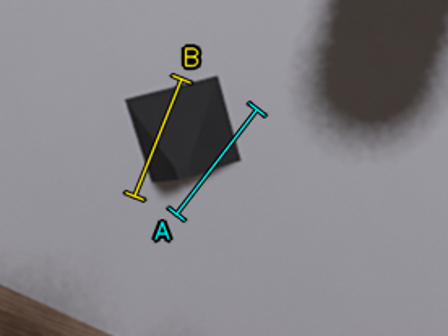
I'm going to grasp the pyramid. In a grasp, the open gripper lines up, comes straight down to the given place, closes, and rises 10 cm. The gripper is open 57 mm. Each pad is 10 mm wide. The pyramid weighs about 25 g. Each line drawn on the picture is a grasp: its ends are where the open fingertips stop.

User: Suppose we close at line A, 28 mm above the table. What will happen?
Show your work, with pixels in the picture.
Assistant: Open fingertips: (176, 214) and (257, 109)
Way in: clear.
The fingers overlap it by 7 mm from their tips.
They meet a corner or a slope.
That's too steep for friction to hold.
Answer: It slips out as the fingers close.
